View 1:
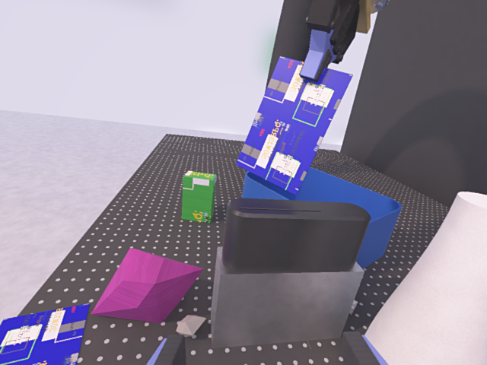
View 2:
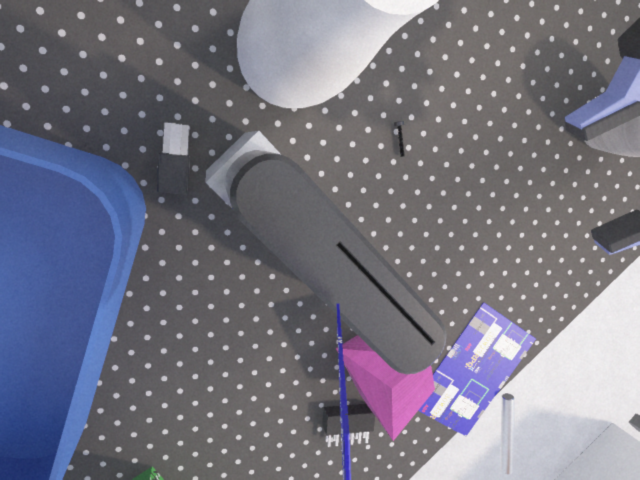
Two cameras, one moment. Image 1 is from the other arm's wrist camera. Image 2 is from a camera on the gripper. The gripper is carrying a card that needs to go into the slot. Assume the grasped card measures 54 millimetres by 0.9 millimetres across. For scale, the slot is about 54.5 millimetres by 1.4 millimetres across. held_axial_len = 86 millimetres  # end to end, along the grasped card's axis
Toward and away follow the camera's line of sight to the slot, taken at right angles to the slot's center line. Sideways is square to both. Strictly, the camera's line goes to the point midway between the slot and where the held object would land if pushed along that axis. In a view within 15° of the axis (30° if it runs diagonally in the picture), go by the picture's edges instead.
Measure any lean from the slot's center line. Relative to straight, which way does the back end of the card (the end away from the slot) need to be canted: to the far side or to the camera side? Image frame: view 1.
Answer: Camera side

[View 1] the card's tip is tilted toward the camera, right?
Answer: yes

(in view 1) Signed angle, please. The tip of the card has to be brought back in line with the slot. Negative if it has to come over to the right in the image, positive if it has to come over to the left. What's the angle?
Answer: -14°

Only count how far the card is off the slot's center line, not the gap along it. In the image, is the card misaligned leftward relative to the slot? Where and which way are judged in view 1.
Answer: Yes

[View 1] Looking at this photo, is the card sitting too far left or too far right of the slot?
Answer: It's sitting too far left.

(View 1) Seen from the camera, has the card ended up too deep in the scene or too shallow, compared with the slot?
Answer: Too deep

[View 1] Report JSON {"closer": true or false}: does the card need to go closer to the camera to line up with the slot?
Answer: {"closer": true}

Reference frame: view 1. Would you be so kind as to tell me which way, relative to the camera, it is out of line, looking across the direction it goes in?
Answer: Away from the camera
